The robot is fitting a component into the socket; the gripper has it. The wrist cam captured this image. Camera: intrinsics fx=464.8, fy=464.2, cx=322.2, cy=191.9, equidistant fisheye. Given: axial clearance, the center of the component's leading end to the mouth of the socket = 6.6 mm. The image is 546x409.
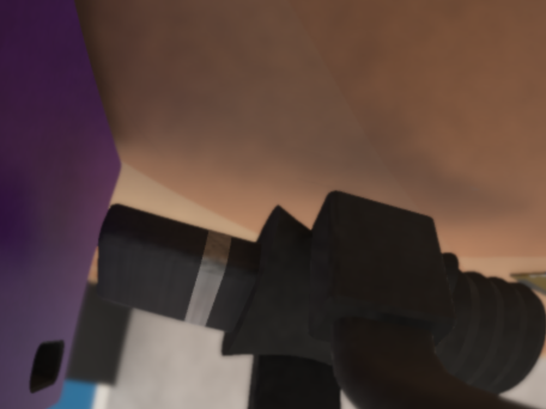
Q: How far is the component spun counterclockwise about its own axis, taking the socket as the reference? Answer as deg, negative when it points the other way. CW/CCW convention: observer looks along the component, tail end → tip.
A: -32.2

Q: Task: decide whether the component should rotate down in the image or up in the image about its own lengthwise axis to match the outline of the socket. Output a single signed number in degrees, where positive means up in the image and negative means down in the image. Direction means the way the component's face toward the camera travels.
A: -32.2

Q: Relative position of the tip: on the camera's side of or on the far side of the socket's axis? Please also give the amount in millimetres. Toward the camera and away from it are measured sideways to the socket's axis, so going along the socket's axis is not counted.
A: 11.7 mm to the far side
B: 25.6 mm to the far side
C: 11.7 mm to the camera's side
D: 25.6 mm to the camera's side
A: C

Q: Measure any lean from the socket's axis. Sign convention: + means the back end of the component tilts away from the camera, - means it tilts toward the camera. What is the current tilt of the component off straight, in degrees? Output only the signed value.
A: +2.0

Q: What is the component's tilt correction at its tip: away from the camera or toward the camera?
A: The tip needs 2.0° away from the camera.

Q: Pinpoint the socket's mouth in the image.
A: x=48, y=364

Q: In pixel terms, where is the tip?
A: x=104, y=252

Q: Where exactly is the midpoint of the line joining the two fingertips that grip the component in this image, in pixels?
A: x=328, y=298

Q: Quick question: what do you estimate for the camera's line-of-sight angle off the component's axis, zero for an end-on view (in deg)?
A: 80.3°

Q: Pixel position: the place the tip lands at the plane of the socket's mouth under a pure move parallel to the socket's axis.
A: x=58, y=238
